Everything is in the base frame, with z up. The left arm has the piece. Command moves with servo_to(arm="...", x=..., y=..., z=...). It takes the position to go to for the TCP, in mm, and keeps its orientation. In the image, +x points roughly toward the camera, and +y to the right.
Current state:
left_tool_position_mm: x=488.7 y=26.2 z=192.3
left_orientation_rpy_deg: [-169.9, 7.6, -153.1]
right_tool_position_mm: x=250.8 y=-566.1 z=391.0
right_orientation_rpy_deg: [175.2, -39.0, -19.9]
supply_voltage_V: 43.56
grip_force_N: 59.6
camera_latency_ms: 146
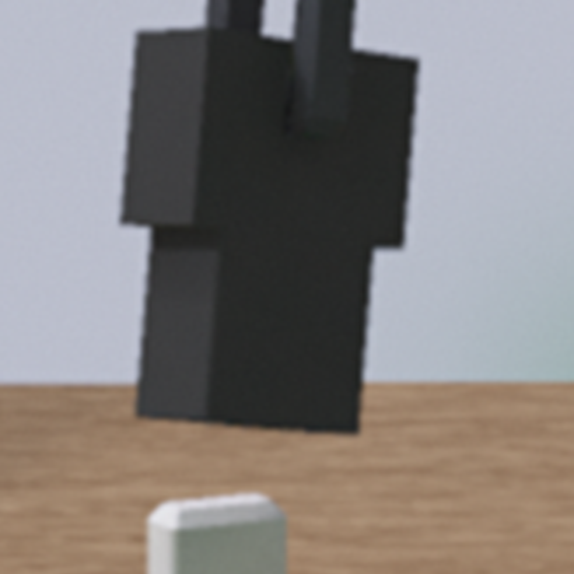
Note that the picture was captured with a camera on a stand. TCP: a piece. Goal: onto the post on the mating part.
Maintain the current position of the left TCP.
servo_to(arm="left", x=488.7, y=26.2, z=192.3)
